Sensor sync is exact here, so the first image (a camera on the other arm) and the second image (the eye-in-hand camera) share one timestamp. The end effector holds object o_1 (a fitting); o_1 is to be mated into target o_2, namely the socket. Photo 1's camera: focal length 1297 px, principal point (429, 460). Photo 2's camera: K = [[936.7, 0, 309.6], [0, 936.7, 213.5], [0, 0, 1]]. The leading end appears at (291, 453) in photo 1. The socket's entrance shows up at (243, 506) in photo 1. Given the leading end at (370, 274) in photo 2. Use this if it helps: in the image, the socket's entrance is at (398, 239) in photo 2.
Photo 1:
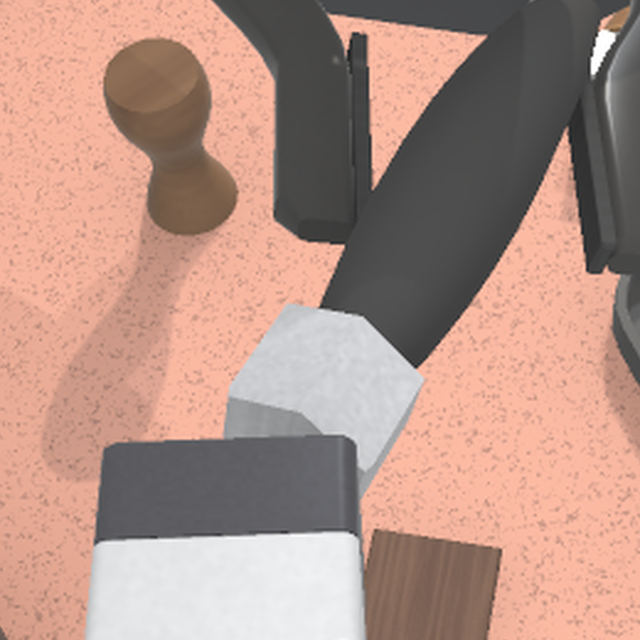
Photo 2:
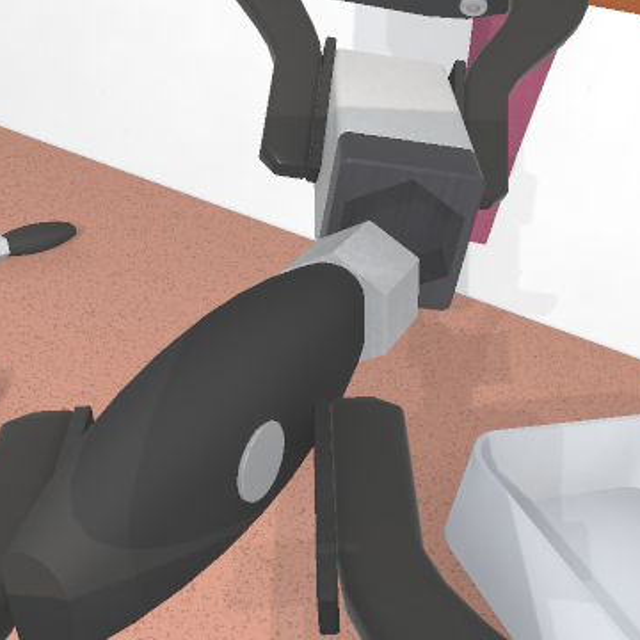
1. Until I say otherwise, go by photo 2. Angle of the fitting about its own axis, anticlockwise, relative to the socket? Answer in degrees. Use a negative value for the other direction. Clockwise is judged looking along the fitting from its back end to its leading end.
12

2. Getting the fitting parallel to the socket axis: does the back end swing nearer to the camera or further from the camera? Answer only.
Further

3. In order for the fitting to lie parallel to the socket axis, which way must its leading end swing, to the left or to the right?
Left

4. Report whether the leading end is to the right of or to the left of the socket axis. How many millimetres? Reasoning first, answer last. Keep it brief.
Leading end at (370, 274), socket at (398, 239)
Gap along the axis ≈ 5.4 mm
Pushed straight in, it lands at (368, 249)
Its miss has a component of 31.1 px to the left
Scale that way ≈ 8.47 px/mm
Offset = 31.1 / 8.47 = 3.7 mm
So: 3.7 mm left

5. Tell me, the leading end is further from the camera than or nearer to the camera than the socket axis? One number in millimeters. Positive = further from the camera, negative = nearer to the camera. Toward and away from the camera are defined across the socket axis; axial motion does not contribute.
0.7

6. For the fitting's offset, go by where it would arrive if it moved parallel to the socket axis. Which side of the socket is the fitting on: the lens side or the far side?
the far side
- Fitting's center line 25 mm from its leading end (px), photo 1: (435, 230)
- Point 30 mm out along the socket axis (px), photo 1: (252, 196)
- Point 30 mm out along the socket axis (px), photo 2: (426, 412)
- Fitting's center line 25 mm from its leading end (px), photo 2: (256, 389)
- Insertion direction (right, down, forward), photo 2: [0.00, -0.50, 0.87]
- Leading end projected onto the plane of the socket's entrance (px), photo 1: (290, 516)

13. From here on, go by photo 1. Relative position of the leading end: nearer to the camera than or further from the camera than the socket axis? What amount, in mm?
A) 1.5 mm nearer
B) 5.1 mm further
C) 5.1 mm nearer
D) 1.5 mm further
D

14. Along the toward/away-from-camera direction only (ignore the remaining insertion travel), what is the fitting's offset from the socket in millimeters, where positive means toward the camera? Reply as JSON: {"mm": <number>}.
{"mm": -1.5}

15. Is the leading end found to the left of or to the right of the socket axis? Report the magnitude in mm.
3.4 mm right

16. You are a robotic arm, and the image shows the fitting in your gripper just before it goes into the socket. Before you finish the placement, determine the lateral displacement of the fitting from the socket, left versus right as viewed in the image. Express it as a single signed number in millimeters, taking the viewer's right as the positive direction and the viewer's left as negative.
+3.4 mm
